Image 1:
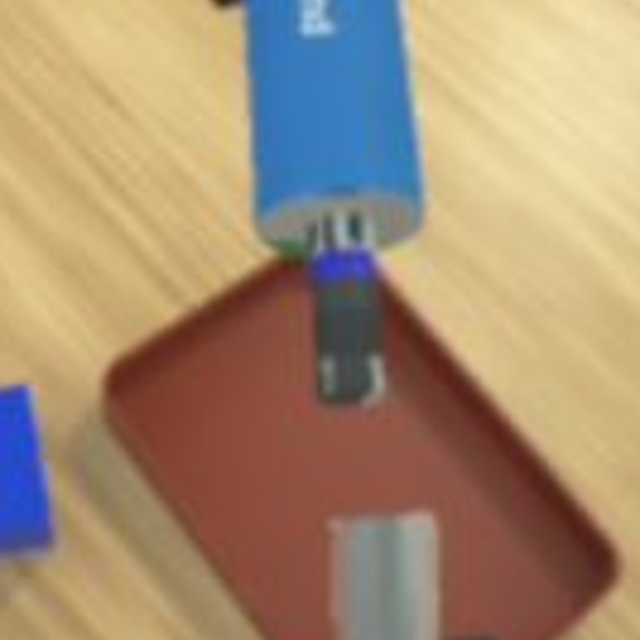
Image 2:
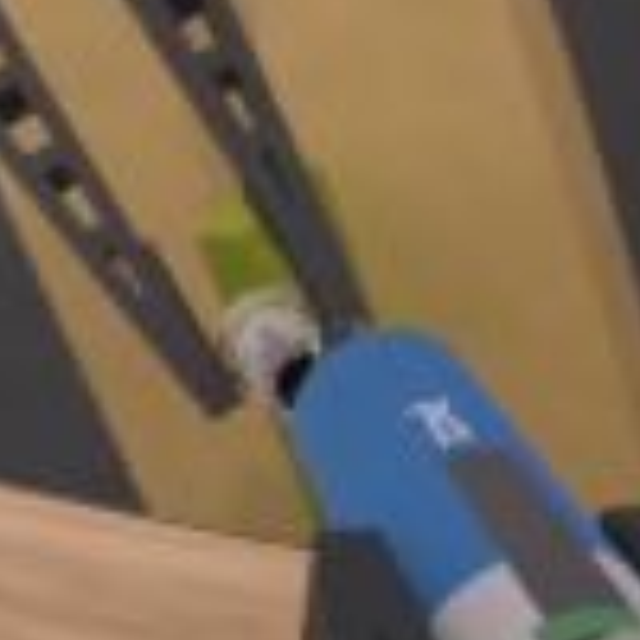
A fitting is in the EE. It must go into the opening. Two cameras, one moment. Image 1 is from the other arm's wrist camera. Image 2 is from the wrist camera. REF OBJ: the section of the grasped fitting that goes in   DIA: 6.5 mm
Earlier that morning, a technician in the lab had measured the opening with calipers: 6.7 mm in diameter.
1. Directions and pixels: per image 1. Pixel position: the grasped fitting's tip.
[349, 398]
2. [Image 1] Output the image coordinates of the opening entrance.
[383, 516]
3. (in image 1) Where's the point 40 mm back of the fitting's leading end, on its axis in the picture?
[324, 35]
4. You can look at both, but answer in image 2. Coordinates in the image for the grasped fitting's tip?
[341, 347]
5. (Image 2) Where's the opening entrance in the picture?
[306, 382]
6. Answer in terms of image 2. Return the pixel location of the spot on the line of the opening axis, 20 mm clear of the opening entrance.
[343, 427]
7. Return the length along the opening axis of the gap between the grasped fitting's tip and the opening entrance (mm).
11.5 mm
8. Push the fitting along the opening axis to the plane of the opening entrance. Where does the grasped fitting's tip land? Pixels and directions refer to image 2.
[319, 326]
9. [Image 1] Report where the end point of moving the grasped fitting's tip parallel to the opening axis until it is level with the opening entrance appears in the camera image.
[355, 519]
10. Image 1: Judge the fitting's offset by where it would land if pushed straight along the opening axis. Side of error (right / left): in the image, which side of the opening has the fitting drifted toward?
Left
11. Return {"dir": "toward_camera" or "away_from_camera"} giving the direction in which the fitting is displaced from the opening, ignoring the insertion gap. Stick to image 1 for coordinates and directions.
{"dir": "toward_camera"}
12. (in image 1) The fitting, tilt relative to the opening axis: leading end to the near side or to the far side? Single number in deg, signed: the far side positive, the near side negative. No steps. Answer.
-9.5
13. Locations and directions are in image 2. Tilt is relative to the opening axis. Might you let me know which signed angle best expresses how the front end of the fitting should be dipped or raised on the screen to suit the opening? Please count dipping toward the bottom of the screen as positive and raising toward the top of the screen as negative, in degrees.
+9.4°
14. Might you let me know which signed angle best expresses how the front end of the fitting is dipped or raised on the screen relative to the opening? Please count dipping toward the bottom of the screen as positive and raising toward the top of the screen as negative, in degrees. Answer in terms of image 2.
-9.4°
